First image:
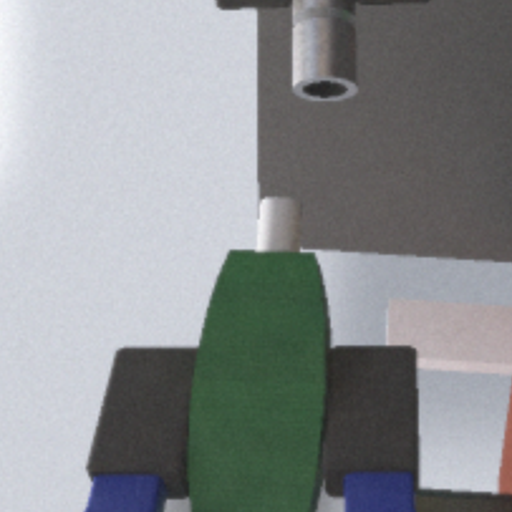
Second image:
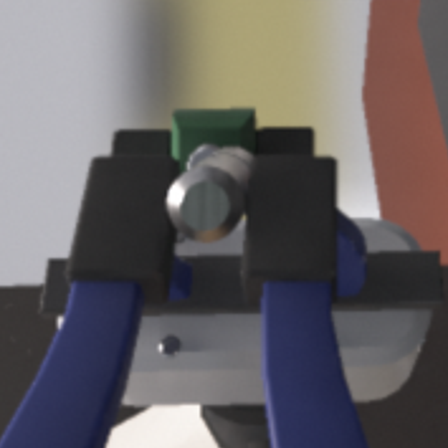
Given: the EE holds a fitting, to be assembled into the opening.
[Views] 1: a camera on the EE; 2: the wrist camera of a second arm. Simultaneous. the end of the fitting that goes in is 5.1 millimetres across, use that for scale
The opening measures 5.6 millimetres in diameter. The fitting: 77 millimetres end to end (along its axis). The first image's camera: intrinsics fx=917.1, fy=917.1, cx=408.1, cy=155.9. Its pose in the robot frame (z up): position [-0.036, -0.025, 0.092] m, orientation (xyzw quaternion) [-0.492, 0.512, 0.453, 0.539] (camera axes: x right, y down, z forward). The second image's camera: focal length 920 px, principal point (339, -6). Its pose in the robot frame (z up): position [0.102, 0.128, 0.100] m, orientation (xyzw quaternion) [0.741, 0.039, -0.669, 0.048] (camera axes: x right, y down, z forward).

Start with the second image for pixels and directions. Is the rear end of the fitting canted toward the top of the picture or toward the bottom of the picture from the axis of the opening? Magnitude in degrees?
0°

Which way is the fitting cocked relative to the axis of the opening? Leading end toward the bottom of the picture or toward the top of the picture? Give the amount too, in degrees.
0°

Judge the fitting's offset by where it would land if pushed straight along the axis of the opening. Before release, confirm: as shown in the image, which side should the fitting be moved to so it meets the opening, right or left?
Right

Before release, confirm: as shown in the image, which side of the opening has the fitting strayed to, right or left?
Left

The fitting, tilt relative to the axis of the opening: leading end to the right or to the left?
Right

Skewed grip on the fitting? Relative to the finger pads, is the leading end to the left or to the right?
Right
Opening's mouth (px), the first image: (325, 89)
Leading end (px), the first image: (281, 202)
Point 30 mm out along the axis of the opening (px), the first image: (327, 331)
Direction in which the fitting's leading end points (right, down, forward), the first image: [0.03, -0.95, 0.31]
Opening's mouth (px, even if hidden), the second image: (231, 178)
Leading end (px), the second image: (206, 165)
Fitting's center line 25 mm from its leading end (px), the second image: (216, 150)
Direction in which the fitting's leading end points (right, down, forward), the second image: [0.07, -0.08, -0.99]
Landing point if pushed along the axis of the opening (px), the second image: (190, 177)
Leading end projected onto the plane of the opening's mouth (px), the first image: (282, 91)

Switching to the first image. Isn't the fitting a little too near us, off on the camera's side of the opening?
No
